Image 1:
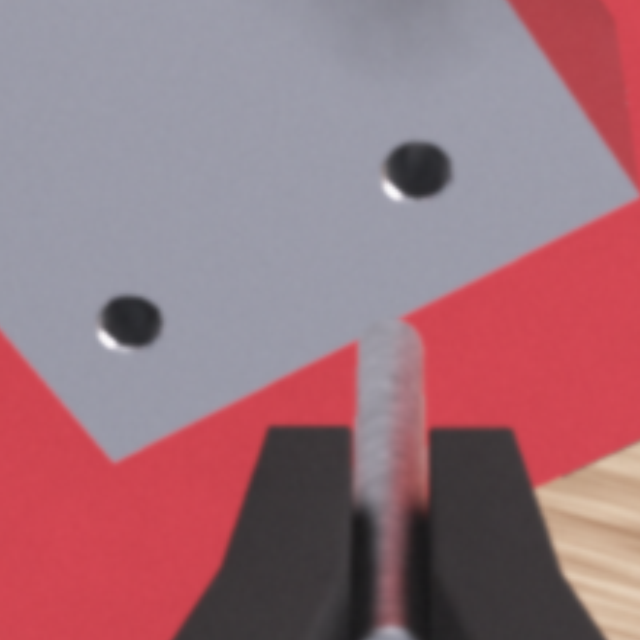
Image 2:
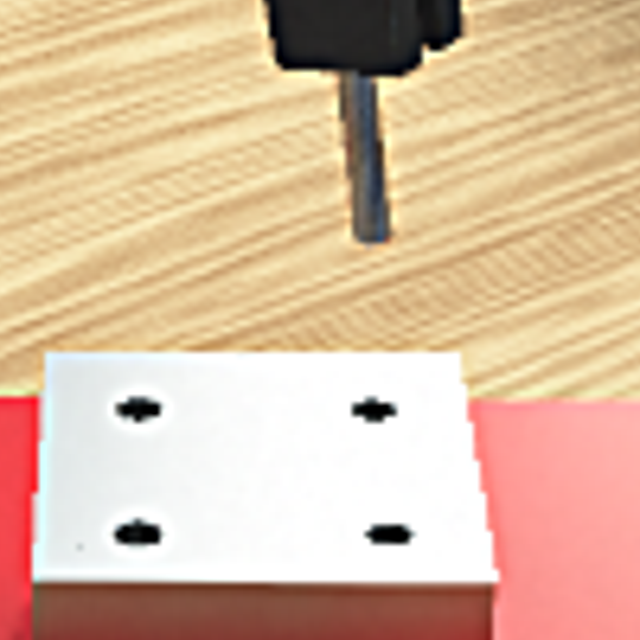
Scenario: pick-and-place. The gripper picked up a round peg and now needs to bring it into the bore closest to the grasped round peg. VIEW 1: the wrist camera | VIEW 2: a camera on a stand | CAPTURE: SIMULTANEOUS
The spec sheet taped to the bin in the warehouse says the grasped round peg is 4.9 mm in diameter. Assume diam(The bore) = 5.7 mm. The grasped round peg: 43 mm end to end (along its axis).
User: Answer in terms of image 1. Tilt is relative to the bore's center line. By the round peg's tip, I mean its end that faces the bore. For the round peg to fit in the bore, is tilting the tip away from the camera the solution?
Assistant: No

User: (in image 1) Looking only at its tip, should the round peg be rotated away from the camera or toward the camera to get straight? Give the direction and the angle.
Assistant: Toward the camera, 9°

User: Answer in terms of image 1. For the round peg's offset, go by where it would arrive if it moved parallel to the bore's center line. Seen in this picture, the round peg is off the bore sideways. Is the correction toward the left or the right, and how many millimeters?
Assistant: Toward the right, 2.0 mm

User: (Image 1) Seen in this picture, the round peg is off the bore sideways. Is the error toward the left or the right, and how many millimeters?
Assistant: Toward the left, 2.0 mm
